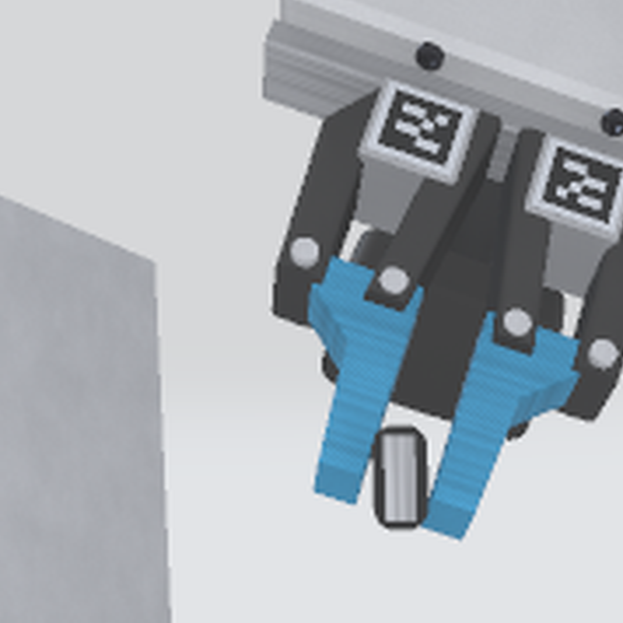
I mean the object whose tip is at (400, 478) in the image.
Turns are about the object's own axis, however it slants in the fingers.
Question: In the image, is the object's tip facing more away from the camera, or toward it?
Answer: toward
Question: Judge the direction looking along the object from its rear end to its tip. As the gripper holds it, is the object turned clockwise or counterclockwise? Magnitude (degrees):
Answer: 19.5 degrees clockwise
